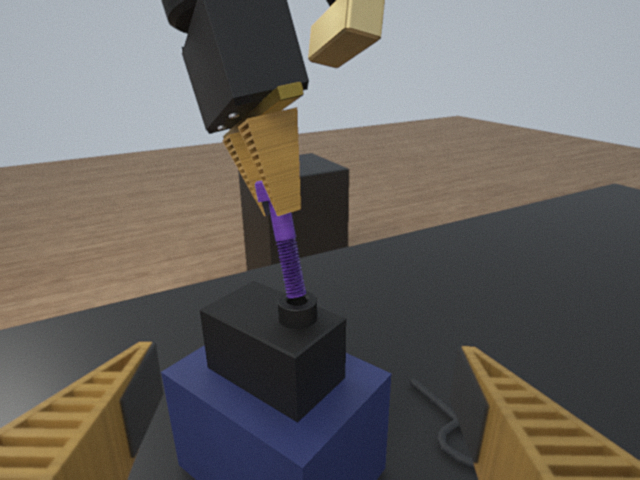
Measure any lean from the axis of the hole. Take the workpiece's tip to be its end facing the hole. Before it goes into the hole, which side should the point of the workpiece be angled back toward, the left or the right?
It should be angled back toward the left.

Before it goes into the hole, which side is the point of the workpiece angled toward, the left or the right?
It's angled toward the right.

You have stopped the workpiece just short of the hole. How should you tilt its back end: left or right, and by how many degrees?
Right, 9°

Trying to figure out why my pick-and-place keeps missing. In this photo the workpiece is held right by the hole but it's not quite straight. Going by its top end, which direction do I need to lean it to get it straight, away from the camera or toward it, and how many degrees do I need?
Toward the camera, 17°

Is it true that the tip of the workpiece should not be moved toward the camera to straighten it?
Yes
